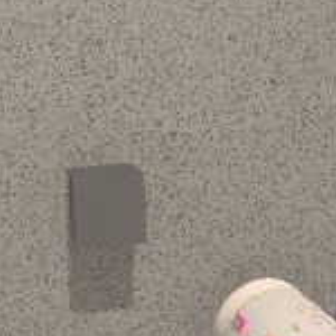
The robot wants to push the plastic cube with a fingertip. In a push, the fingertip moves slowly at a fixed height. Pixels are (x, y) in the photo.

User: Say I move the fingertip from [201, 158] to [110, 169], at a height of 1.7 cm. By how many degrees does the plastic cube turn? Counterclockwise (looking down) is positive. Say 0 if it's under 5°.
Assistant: 38
